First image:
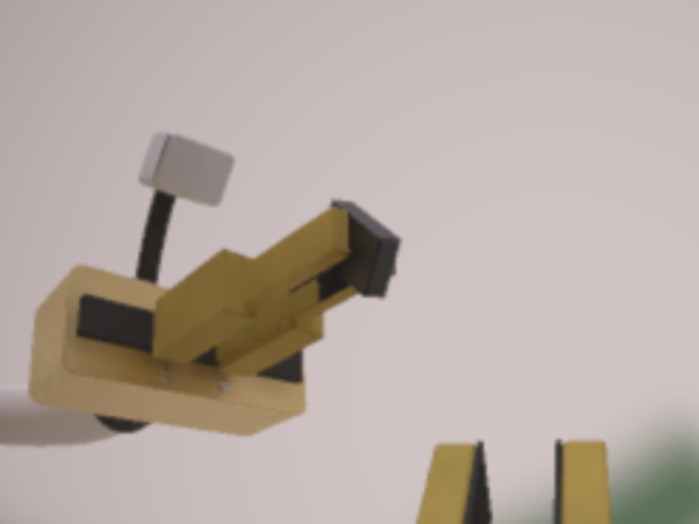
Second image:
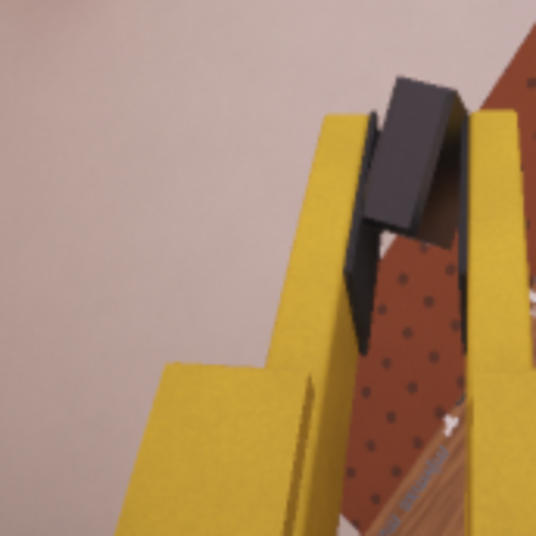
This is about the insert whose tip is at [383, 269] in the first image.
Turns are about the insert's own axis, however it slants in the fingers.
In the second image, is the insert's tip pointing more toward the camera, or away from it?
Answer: away

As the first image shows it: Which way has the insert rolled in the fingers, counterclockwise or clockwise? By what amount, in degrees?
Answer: 16° counterclockwise

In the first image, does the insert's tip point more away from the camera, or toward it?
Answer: toward
